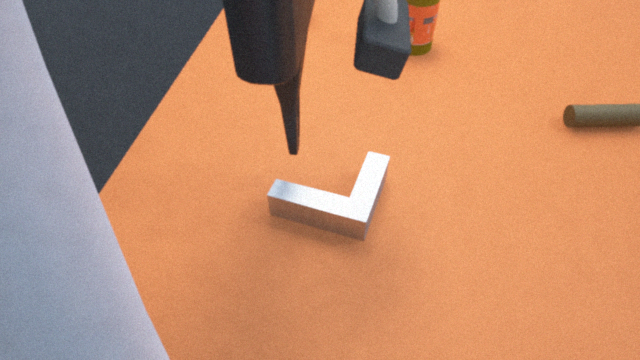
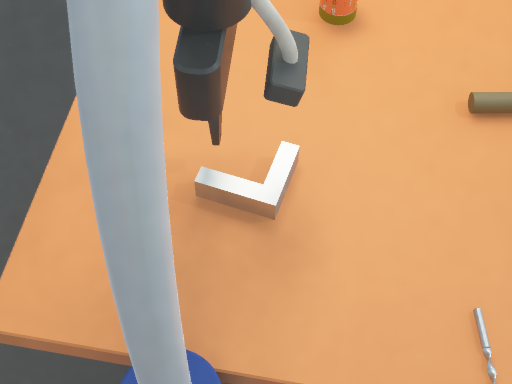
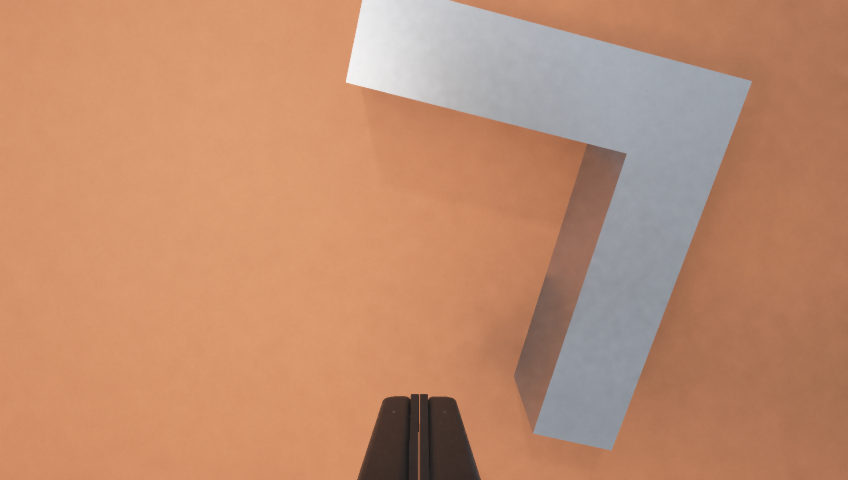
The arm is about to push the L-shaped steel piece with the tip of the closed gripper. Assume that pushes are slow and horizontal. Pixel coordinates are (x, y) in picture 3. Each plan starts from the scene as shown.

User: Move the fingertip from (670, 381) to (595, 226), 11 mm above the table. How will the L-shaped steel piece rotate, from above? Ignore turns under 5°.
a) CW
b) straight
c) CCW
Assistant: a

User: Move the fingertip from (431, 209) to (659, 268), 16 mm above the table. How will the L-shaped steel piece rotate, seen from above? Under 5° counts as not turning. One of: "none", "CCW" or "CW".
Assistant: CCW

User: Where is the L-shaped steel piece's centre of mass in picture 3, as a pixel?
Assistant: (566, 184)

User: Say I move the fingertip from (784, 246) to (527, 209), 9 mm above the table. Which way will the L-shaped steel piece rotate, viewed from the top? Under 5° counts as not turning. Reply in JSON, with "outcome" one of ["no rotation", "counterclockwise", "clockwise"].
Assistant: {"outcome": "clockwise"}
